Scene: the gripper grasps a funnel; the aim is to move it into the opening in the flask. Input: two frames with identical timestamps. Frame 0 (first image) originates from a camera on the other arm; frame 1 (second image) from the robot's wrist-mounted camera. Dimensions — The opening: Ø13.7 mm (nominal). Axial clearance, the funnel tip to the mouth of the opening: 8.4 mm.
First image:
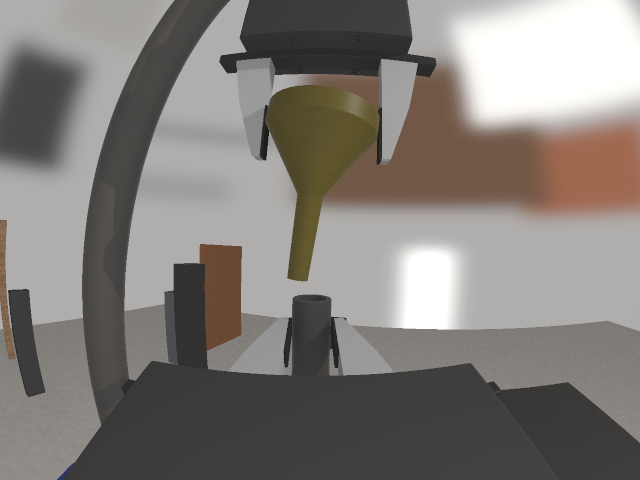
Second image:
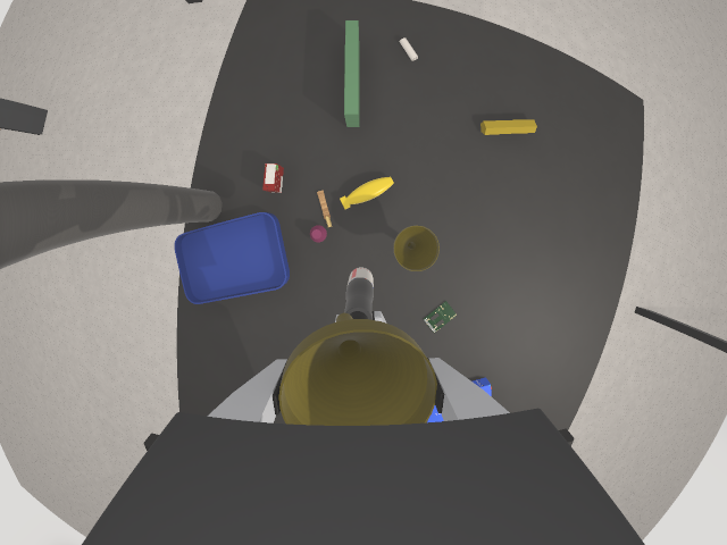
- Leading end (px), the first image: (297, 279)
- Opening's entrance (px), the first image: (311, 298)
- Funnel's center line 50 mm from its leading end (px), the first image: (313, 178)
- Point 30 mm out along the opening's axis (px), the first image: (313, 235)
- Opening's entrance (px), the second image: (357, 321)
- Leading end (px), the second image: (344, 320)
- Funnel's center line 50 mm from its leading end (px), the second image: (351, 358)
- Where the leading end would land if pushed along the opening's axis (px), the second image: (345, 316)
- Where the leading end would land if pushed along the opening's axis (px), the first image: (297, 295)
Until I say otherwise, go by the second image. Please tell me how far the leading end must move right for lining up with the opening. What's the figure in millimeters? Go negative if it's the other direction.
8.0
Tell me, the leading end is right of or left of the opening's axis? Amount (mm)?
Left, 8.0 mm
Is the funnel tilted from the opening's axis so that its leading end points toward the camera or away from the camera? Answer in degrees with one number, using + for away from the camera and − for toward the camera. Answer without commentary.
1
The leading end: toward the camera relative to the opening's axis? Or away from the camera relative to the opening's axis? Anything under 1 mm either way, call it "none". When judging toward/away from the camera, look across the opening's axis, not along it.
Toward
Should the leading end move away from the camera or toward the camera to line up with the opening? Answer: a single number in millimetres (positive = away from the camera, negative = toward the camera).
2.4
